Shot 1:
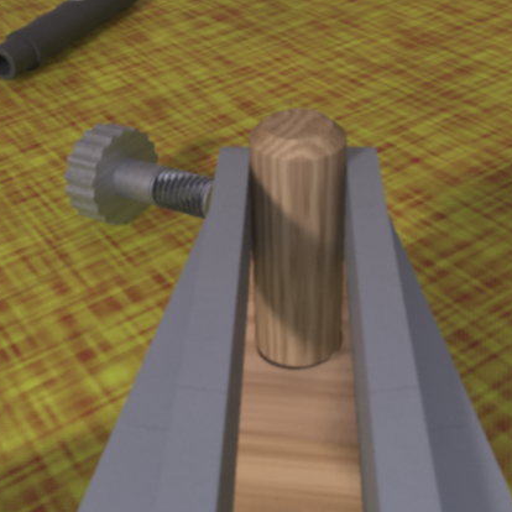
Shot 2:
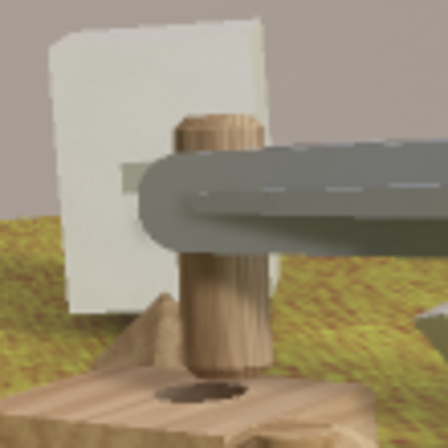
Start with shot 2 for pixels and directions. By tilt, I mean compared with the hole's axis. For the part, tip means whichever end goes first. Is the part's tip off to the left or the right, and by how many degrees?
The left, 2°

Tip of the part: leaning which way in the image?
Left

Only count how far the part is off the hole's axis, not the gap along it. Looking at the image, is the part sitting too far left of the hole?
No

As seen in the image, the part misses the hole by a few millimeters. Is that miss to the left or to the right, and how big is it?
To the right, 4 mm

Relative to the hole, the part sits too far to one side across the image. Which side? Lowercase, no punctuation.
right

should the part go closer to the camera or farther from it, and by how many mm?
farther from the camera, 2 mm

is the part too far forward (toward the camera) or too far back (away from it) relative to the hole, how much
too far forward, 2 mm

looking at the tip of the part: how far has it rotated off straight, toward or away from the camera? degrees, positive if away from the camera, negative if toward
-5°

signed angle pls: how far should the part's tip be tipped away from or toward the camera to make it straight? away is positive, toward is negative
+5°

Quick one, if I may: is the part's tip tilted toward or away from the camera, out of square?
Toward
